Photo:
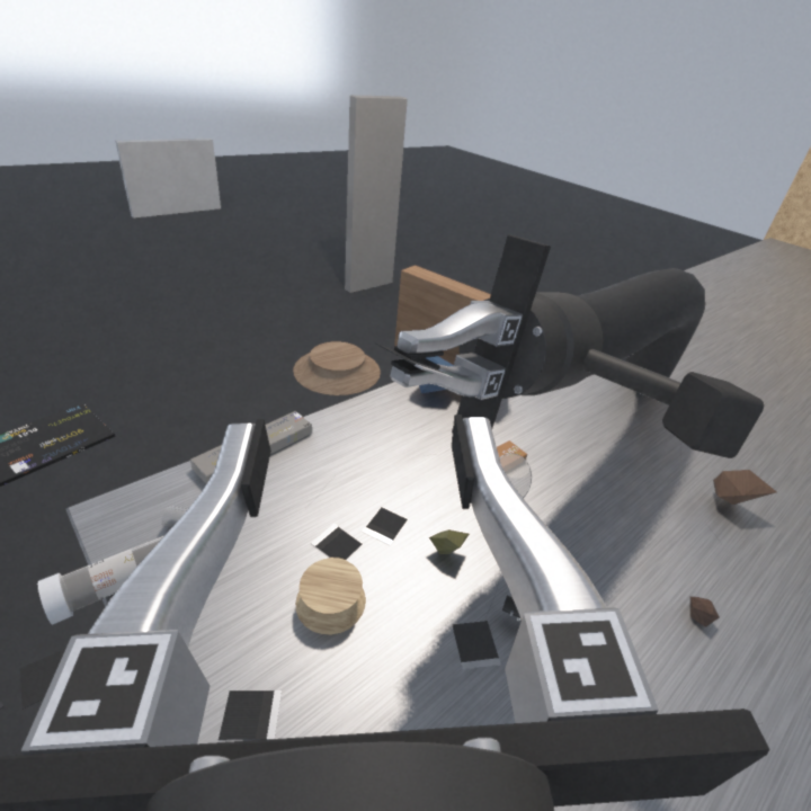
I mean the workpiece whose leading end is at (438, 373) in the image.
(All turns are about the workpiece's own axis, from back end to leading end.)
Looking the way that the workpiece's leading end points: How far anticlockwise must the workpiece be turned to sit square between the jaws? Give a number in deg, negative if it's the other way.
-17.4
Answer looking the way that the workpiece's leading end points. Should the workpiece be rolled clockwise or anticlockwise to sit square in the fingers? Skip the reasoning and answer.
Clockwise
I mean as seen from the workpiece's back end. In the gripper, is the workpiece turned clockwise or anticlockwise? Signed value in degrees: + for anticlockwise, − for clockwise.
17.4
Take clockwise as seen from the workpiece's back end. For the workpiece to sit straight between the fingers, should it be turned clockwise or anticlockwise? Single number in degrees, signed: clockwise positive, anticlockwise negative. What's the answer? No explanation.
17.4
